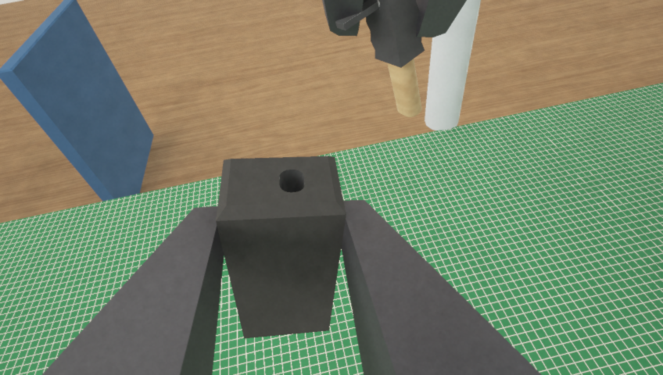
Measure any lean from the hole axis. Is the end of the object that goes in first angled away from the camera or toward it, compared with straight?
away

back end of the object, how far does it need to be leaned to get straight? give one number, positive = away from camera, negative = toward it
+5°

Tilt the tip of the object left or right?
Left

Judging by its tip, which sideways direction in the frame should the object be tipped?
Left

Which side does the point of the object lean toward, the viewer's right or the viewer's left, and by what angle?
The viewer's right, 21°

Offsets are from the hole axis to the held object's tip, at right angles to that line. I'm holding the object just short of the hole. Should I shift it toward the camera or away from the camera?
I should shift it toward the camera.

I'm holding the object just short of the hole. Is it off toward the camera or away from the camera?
It's off away from the camera.

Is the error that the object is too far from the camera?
Yes

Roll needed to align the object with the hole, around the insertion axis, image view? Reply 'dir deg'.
cw 29

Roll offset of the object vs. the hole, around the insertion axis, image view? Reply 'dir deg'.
ccw 29

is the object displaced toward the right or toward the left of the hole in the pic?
toward the right

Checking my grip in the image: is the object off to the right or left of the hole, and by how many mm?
Right, 27.1 mm
